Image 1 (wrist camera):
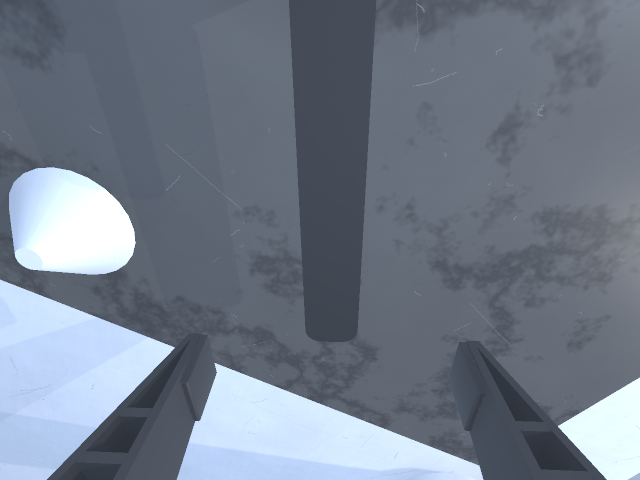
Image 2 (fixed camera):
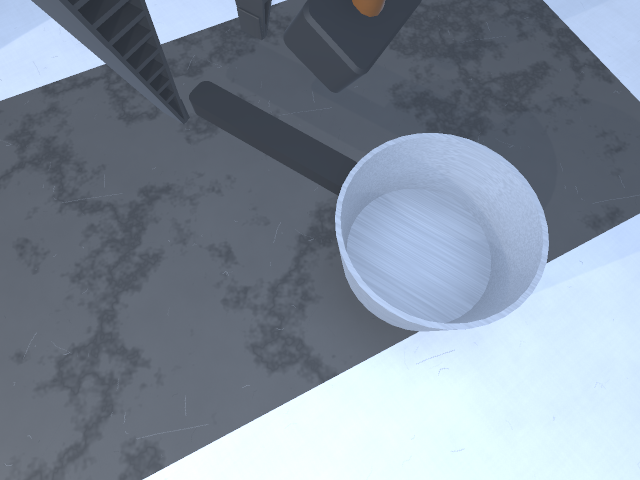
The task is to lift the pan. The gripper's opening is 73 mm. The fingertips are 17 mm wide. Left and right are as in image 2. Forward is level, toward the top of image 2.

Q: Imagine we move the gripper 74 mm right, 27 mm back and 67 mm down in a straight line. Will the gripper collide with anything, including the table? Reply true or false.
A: false
